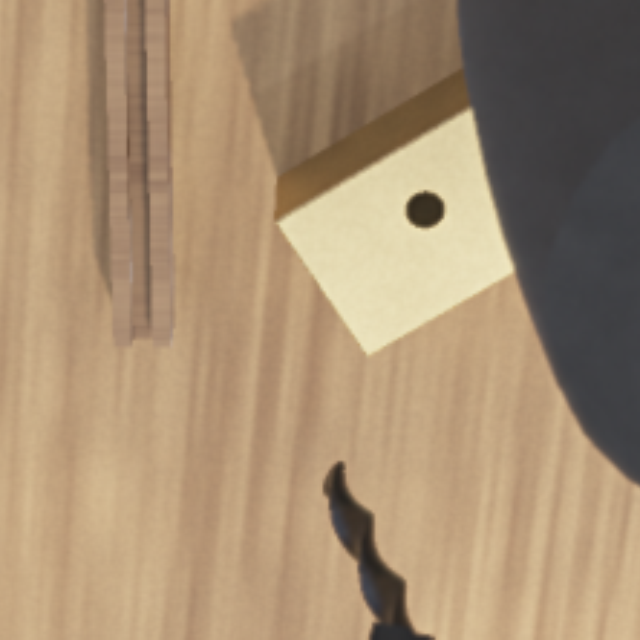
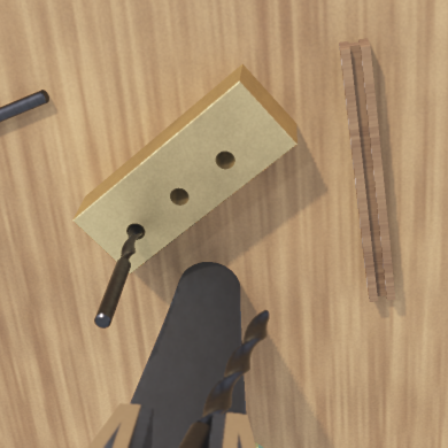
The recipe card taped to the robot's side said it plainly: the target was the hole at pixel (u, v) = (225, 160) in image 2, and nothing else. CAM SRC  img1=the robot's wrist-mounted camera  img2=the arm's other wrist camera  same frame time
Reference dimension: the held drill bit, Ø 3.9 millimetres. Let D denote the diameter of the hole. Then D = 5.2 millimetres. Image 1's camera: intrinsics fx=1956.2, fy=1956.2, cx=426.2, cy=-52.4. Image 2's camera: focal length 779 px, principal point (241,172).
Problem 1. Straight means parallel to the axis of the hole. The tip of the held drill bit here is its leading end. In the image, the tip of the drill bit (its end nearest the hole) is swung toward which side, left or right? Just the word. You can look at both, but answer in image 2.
right
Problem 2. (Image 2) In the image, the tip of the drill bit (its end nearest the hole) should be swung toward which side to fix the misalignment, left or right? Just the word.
left
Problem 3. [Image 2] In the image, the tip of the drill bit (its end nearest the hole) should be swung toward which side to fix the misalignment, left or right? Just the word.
left
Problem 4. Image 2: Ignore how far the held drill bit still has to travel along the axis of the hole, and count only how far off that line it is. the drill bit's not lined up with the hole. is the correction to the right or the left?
to the left
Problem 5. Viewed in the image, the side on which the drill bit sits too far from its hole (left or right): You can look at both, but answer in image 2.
Right
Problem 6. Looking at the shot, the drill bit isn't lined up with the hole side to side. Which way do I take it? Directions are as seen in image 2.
Left
